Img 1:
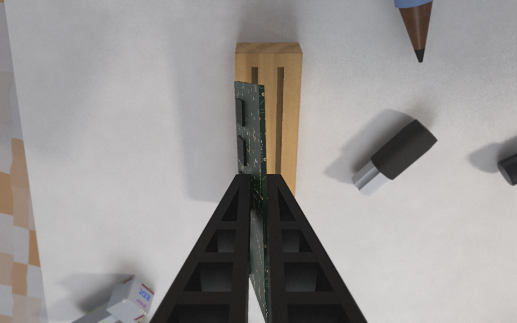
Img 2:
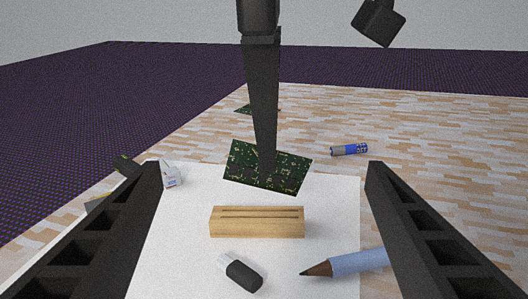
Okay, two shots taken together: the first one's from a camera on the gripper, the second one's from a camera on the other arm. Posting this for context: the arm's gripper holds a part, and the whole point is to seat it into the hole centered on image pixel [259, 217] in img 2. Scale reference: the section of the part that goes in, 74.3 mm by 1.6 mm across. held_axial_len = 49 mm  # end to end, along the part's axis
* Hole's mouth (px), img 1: [278, 146]
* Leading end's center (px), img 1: [239, 172]
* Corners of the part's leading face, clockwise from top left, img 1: [234, 85], [238, 85], [245, 251], [241, 251]
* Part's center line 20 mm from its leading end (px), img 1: [248, 185]
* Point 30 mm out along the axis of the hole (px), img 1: [281, 182]
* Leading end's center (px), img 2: [259, 187]
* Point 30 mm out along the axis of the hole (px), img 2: [257, 190]
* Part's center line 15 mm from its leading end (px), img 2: [263, 176]
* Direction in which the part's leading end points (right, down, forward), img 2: [-0.25, 0.75, 0.61]
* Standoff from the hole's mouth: 0.0227 m
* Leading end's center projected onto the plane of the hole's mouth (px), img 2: [260, 206]
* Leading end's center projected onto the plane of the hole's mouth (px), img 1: [241, 146]
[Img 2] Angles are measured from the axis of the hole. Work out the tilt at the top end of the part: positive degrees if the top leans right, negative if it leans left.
+16.3°
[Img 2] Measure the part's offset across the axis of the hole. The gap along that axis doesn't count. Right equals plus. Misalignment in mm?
2.0 mm
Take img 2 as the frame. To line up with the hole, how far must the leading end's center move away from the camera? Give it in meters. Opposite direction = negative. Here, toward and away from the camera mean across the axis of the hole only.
-0.0169
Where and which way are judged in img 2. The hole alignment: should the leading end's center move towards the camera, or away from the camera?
Towards
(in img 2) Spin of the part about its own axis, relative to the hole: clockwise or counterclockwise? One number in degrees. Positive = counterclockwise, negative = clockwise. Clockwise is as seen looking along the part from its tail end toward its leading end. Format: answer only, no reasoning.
-0.1
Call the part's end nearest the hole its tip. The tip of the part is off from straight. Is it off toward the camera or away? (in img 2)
away
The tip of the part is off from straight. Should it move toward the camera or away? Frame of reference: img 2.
toward
